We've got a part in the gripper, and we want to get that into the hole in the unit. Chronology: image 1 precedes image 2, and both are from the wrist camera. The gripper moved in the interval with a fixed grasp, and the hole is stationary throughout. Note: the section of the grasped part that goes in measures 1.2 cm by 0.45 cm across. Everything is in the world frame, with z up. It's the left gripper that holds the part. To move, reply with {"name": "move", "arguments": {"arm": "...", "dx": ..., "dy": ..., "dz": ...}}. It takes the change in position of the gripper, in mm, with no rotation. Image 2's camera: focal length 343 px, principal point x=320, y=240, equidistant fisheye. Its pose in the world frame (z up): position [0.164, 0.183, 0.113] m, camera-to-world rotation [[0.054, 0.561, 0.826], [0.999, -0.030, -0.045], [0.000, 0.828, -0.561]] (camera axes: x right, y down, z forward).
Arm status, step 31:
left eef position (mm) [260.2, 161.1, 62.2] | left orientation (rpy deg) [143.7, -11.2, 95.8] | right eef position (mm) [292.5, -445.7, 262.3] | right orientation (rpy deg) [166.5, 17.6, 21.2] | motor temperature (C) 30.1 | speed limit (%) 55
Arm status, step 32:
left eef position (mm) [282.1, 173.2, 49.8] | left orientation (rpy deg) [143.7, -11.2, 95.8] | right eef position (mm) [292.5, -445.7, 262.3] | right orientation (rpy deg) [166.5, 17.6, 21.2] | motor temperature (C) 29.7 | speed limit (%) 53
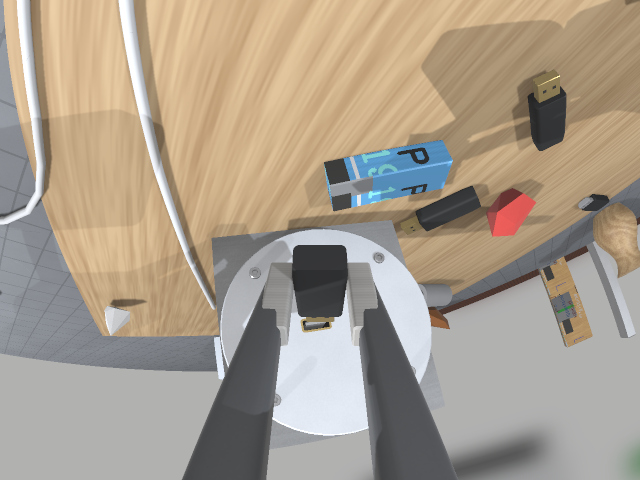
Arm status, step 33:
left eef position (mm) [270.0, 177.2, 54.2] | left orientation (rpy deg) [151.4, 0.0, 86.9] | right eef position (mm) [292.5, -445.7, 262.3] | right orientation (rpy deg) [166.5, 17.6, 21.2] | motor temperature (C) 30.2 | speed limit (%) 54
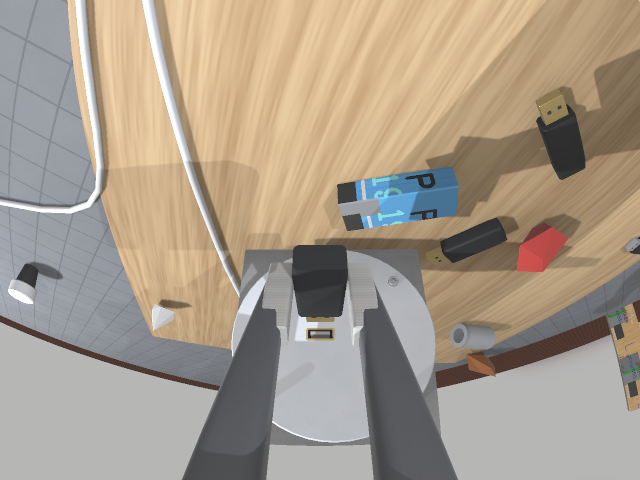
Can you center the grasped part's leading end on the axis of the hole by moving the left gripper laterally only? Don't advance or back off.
{"name": "move", "arguments": {"arm": "left", "dx": 0.0, "dy": 0.0, "dz": 0.0}}

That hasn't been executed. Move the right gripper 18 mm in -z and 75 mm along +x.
{"name": "move", "arguments": {"arm": "right", "dx": 75.0, "dy": 0.0, "dz": -18.0}}
